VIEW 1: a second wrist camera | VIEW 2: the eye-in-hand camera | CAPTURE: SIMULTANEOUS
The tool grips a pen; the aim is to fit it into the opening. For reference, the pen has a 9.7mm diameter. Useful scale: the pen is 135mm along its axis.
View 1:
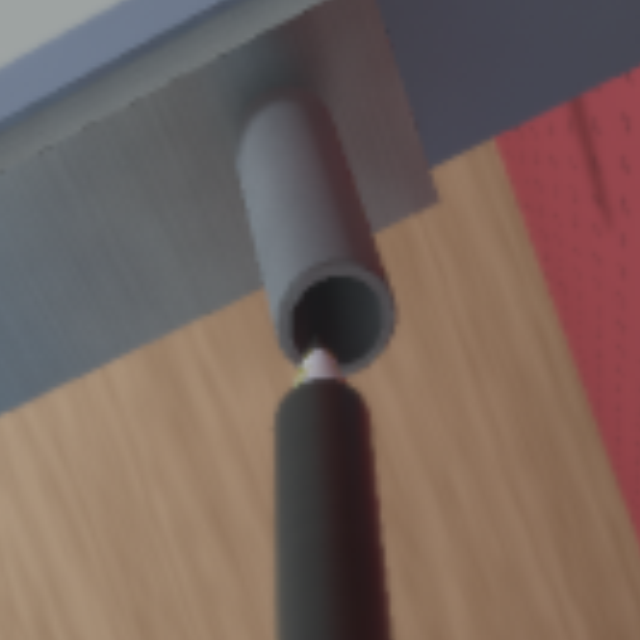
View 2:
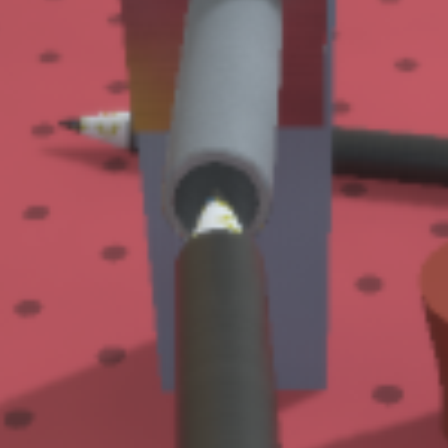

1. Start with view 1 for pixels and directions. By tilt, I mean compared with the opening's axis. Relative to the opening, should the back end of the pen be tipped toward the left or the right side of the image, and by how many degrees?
Toward the right side, 5.4 degrees
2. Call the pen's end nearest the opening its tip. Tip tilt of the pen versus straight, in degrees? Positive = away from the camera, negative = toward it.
+4.3°
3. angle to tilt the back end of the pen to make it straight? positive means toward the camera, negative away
-4.3°
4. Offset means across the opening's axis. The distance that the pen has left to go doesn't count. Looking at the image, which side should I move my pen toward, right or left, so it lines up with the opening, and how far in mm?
Right, 2.4 mm
